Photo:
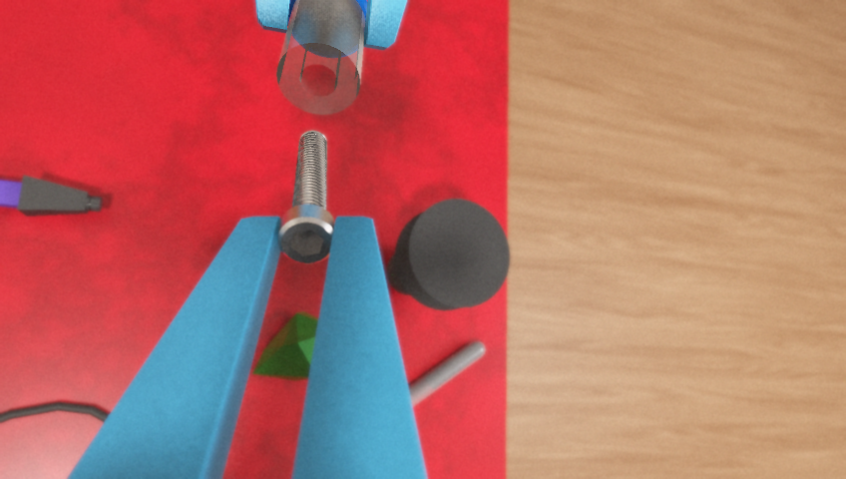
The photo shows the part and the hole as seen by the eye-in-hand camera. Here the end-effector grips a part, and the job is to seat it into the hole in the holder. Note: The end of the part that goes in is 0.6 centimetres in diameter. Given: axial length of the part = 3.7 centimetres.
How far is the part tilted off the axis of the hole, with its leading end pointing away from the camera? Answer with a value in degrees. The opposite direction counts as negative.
15
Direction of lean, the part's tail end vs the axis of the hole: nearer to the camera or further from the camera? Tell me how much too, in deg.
nearer, 15°
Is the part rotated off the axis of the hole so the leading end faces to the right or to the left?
left
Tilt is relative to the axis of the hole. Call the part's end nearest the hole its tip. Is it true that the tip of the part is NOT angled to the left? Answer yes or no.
no
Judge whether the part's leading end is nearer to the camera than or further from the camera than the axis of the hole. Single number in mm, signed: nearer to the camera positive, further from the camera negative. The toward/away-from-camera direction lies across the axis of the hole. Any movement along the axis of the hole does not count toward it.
-11.9
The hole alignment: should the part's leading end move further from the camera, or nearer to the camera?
nearer
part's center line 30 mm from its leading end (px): [308, 219]
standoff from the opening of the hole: 5.1 mm
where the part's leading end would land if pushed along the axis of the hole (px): [315, 127]
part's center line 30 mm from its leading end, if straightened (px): [295, 250]
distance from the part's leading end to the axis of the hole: 12.0 mm
